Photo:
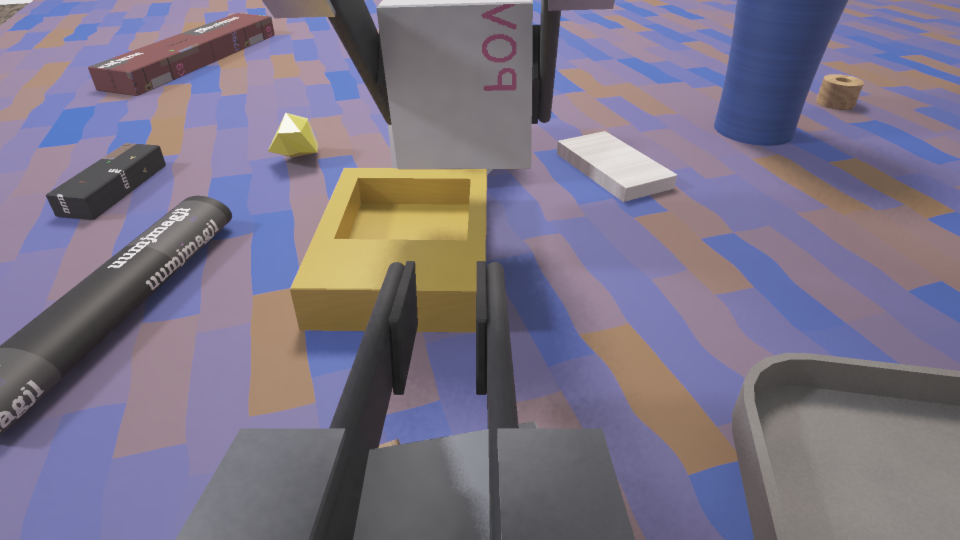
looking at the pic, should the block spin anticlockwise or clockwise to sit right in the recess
anticlockwise
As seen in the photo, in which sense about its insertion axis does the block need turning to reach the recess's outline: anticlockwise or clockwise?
anticlockwise
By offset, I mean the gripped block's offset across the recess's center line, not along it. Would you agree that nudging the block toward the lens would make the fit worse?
Yes
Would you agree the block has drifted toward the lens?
Yes
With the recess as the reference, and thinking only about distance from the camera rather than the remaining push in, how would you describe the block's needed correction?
Further from the camera
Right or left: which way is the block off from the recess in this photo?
It's off to the right.
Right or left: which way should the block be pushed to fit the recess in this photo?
It should be pushed to the left.
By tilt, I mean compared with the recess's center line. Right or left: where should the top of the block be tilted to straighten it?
right
